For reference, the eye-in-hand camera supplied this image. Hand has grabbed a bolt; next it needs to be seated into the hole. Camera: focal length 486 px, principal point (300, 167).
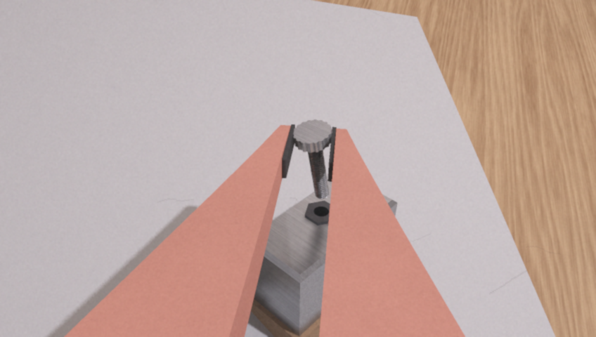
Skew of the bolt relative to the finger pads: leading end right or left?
Right

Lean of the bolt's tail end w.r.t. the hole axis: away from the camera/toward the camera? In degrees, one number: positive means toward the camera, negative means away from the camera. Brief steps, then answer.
Leading end at (322, 194)
20 mm back along its center line: (314, 149)
If it were straight, that would be at (324, 145)
The difference has a component of 3.2 px toward the camera
At about 1.79 px/mm, that's 3.2 / 1.79 = 1.8 mm
Its tail end leans asin(1.8 / 20) = 5° that way, so its leading end points away from the camera
Answer: 5

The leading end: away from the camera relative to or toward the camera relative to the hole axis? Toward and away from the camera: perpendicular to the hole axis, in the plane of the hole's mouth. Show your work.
Leading end at (322, 194), hole at (321, 211)
Gap along the axis ≈ 7.0 mm
Pushed straight in, it lands at (321, 209)
Its miss has a component of 1.6 px away from the camera
Scale that way ≈ 1.92 px/mm
Offset = 1.6 / 1.92 = 0.8 mm
Answer: Away

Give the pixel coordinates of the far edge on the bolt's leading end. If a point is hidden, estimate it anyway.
(322, 189)

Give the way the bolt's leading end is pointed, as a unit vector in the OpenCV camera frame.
[0.14, 0.75, 0.65]

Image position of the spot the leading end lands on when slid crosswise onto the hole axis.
(322, 195)

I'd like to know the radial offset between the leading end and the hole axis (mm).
0.8 mm
